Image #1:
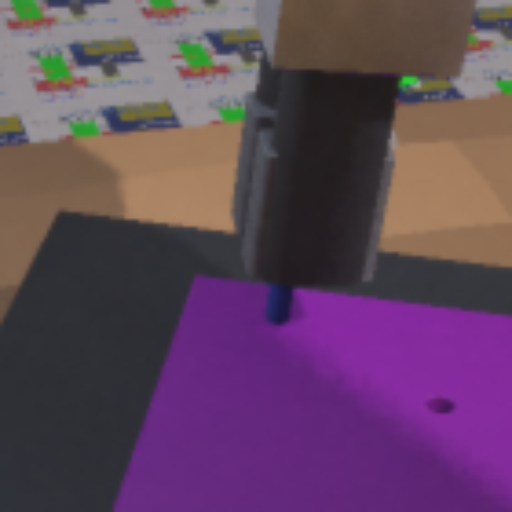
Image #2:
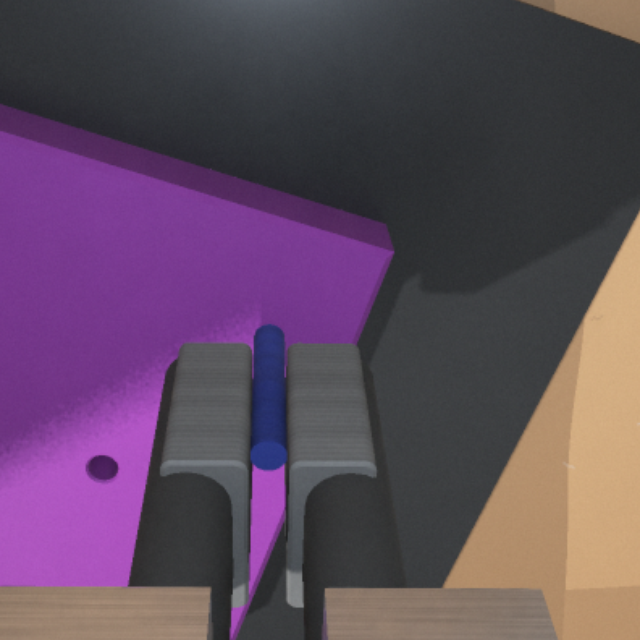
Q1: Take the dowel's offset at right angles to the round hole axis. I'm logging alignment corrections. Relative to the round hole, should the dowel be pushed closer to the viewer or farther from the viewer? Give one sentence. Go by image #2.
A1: It should be pushed farther from the viewer.
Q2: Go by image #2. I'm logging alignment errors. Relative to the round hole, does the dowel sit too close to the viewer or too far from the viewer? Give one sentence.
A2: It sits too close to the viewer.
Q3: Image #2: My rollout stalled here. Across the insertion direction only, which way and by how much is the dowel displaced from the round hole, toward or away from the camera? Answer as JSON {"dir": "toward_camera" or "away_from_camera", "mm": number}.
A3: {"dir": "toward_camera", "mm": 33}
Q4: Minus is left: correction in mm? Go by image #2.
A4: -25 mm
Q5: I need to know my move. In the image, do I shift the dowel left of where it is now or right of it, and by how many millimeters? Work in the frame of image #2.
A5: Left of it, 25 mm
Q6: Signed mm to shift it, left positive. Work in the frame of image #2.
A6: 25 mm
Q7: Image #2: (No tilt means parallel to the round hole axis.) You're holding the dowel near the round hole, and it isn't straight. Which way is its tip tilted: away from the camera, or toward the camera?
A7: toward
